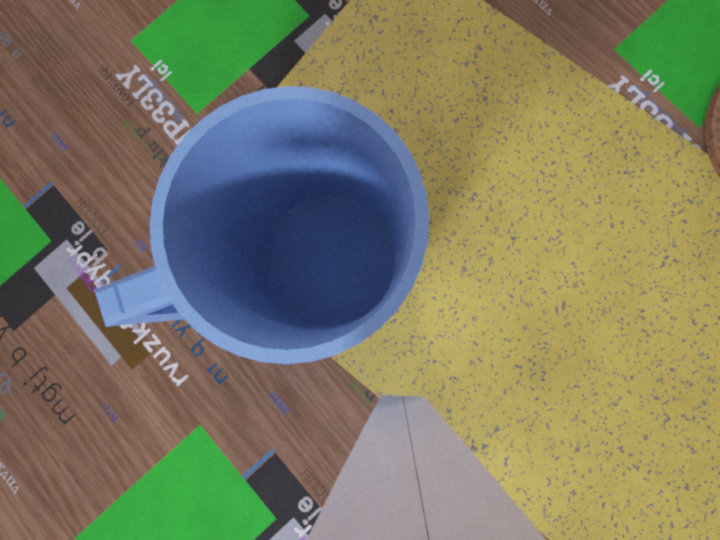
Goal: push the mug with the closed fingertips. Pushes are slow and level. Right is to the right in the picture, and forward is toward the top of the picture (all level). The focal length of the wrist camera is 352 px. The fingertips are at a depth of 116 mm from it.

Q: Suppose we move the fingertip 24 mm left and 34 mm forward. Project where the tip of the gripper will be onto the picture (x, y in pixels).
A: (331, 303)

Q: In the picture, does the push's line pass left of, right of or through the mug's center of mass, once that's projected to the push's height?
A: Through it

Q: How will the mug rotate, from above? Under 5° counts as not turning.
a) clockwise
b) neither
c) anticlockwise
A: b

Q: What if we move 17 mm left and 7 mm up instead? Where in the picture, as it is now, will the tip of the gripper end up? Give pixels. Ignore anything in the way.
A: (349, 412)

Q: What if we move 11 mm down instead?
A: (398, 397)
